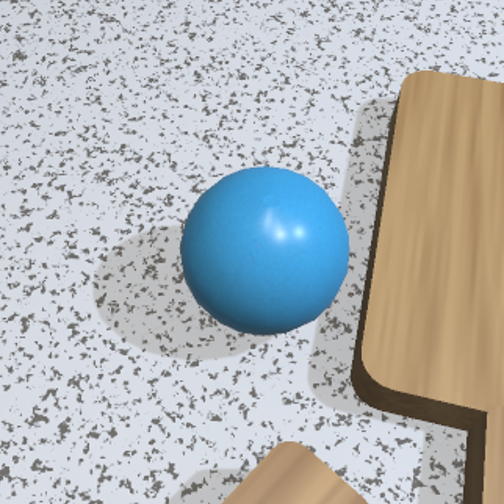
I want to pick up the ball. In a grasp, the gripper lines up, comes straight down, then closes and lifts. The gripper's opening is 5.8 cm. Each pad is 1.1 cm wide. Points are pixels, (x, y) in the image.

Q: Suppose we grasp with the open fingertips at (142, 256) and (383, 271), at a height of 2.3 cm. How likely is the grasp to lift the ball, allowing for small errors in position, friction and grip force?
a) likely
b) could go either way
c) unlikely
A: a
